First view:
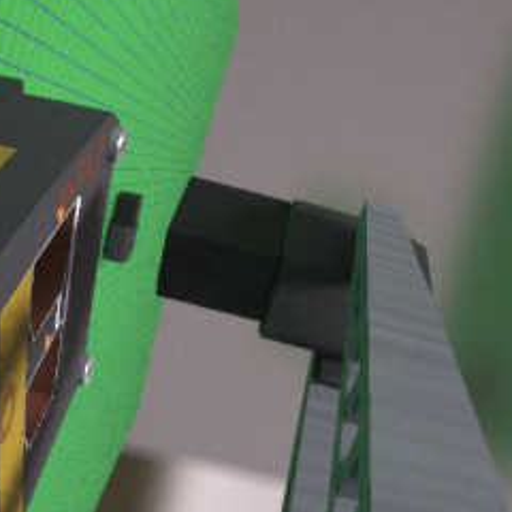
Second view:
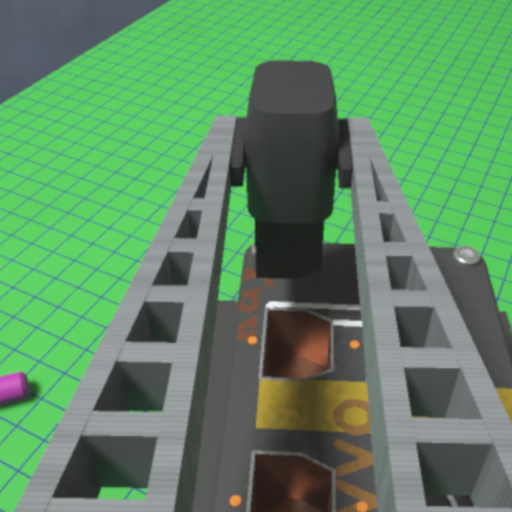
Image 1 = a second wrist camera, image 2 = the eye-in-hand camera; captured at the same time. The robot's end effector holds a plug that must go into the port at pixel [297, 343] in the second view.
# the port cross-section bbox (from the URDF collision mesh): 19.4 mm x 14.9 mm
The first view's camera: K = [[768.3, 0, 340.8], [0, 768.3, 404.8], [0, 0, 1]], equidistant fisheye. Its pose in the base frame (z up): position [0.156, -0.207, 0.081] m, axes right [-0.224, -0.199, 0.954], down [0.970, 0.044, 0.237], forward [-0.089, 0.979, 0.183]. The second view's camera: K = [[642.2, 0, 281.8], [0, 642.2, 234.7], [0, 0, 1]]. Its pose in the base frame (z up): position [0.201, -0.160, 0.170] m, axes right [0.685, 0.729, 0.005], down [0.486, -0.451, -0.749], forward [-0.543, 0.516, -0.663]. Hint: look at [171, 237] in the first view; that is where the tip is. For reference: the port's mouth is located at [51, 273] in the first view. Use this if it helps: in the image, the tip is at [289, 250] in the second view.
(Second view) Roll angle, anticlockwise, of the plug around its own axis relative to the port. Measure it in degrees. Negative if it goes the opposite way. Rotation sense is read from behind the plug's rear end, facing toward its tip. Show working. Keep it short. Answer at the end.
Across its tip, its midline runs from [257, 249] to [320, 250]
Matched to the port, that would run from [258, 248] to [320, 251]
So it's rolled about 2° anticlockwise
=> +2
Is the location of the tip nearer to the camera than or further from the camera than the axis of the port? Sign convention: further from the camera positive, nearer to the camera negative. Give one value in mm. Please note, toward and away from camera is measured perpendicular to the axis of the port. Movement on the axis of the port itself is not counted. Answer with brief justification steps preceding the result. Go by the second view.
The second view: tip at [289, 250], port at [297, 343]
The first view: tip at [171, 237], port at [51, 273]
Let g be the gap along the axis, d the offset away from the second view's camera, and s the offset to the right in the second view
s ≈ -2.4 mm
In the second view it looks 20.7 mm out along the axis: 0.63 g + 0.78 d + 0.01 s = 20.7
In the first view it looks 17.3 mm out along the axis: 0.98 g + 0.18 d + 0.13 s = 17.3
Solving: g = 15.4 mm, d = 14.2 mm
=> +14.2
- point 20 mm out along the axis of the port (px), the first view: [178, 304]
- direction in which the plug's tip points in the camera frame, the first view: [-0.95, -0.24, -0.19]
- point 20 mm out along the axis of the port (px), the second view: [299, 281]
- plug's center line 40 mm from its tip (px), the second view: [292, 92]
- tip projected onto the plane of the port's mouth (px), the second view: [288, 296]
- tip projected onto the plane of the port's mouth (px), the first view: [80, 216]
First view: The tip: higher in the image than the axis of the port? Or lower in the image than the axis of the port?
higher
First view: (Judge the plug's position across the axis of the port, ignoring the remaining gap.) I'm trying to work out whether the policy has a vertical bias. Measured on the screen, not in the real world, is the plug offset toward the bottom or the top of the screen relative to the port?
Top
